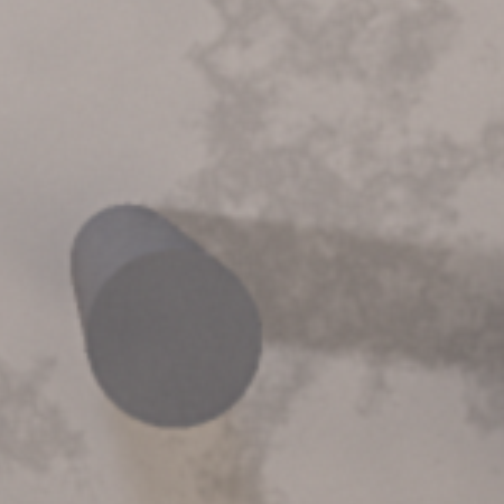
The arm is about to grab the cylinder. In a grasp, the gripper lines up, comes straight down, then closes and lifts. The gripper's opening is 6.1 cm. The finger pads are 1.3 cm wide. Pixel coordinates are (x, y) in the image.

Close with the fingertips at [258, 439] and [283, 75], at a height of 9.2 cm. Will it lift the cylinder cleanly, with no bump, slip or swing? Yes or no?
No
